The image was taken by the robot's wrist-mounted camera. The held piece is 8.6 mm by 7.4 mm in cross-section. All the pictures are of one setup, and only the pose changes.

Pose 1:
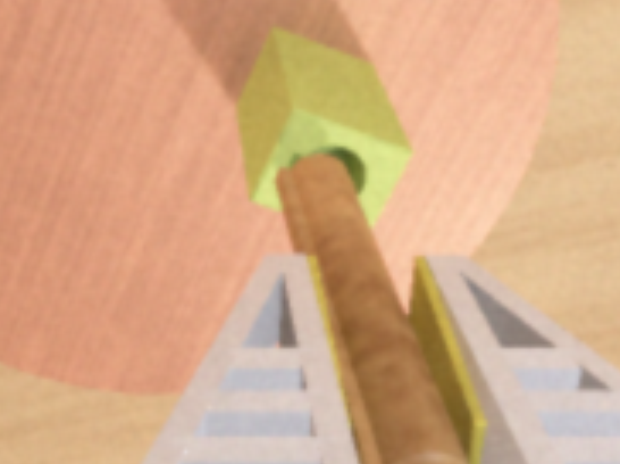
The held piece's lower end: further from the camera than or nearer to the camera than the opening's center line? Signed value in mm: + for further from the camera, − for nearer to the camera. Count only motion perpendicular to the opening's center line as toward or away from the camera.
-1.7
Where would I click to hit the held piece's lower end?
(316, 181)

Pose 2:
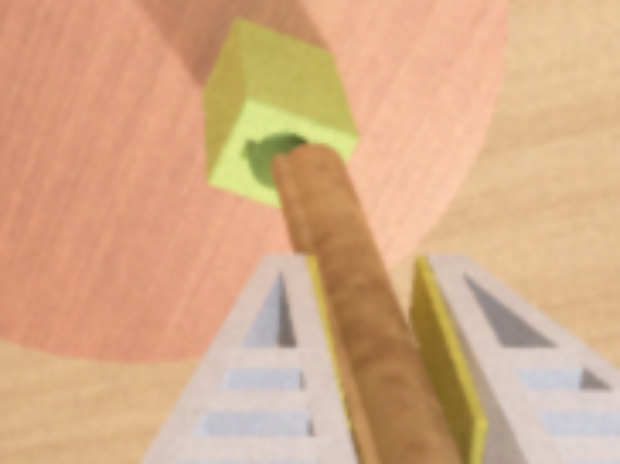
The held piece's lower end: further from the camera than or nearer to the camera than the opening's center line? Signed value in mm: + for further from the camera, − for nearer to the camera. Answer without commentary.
-4.7
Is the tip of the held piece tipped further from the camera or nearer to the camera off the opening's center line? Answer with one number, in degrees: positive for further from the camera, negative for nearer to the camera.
-3
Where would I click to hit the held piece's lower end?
(312, 168)

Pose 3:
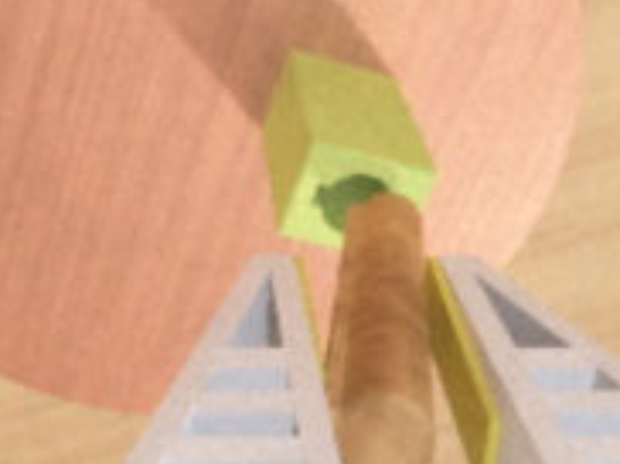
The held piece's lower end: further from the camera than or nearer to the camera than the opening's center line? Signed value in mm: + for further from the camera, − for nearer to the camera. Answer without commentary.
1.8
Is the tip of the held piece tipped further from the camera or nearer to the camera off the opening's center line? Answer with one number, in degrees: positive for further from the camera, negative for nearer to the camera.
15
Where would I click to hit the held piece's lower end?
(389, 221)

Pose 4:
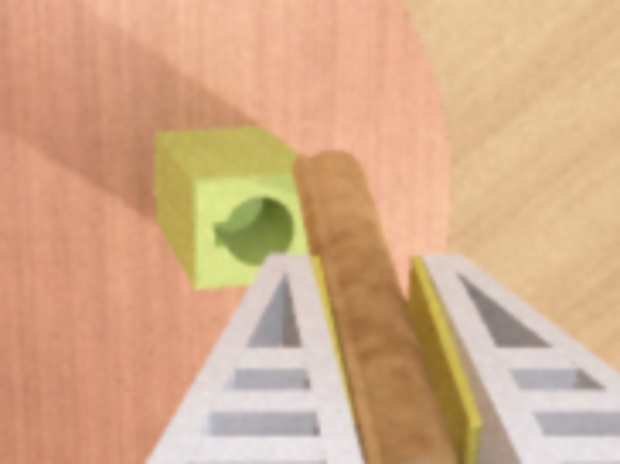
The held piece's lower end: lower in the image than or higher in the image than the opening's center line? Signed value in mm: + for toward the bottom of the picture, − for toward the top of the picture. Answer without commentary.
-6.5
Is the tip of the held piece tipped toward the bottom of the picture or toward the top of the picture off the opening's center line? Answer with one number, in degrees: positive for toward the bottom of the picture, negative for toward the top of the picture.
-15
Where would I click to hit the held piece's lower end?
(331, 176)
